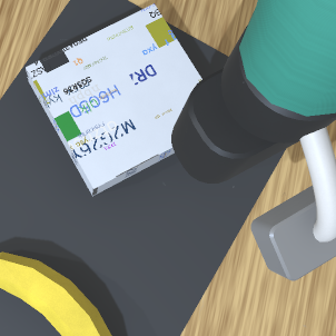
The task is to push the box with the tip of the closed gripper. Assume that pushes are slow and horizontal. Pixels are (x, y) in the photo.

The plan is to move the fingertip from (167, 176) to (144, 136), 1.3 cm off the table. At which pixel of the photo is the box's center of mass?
(123, 98)

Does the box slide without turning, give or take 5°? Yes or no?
Yes
